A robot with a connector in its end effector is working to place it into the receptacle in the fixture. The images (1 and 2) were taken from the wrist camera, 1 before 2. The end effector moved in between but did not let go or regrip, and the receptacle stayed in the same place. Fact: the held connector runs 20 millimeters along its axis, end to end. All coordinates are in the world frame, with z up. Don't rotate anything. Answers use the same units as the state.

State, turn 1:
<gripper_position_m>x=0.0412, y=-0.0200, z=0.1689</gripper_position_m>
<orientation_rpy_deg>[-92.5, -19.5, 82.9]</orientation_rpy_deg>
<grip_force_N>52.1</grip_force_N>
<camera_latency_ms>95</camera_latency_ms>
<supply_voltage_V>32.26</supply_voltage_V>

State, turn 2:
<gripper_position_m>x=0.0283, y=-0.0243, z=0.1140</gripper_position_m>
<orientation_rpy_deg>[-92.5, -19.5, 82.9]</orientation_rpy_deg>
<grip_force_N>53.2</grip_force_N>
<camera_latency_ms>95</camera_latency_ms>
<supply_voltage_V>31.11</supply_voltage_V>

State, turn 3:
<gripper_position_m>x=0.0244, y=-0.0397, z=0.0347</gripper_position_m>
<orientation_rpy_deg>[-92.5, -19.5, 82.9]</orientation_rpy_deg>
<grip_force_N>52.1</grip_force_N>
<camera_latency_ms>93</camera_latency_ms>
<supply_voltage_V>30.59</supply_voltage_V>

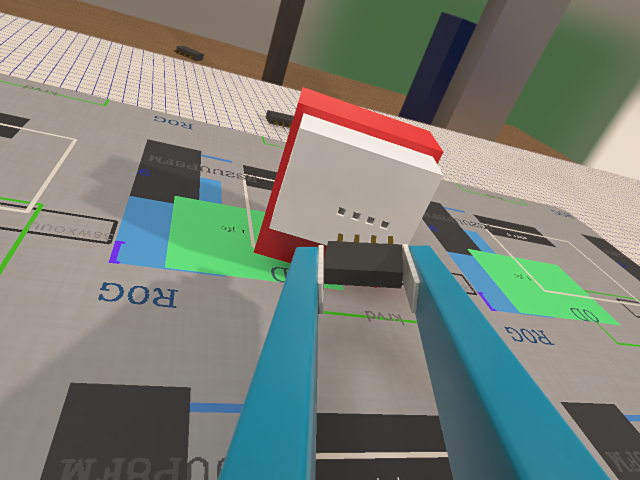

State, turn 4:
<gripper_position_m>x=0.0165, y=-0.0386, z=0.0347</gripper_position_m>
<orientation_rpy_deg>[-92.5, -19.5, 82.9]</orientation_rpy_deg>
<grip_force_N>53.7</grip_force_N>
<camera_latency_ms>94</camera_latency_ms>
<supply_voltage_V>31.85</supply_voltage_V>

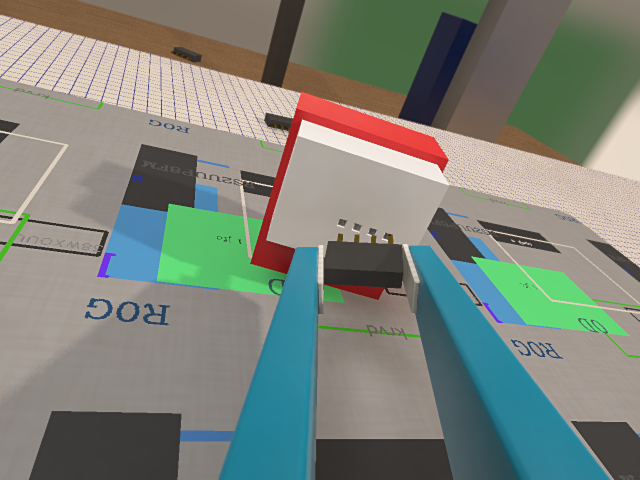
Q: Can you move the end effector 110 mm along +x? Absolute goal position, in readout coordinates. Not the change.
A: x=0.1265, y=-0.0386, z=0.0347
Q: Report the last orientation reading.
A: [-92.5, -19.5, 82.9]
